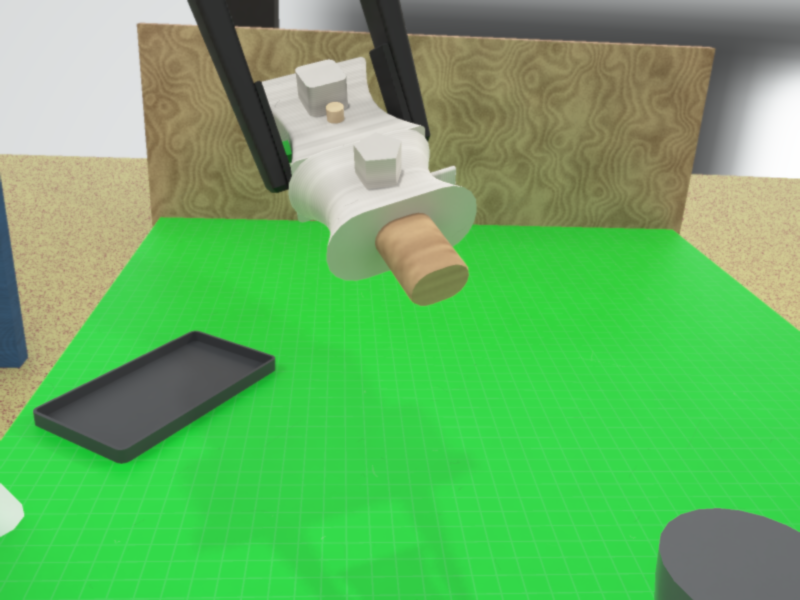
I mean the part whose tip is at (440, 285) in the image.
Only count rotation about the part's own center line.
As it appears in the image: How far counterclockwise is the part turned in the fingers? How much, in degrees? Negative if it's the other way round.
-2.9

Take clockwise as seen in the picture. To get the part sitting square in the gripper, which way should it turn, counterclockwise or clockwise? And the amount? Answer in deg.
Counterclockwise, 2.9°

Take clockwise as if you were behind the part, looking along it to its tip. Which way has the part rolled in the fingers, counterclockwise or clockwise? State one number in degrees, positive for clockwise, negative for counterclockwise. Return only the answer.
-2.9

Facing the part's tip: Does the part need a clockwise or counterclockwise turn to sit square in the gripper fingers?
Counterclockwise
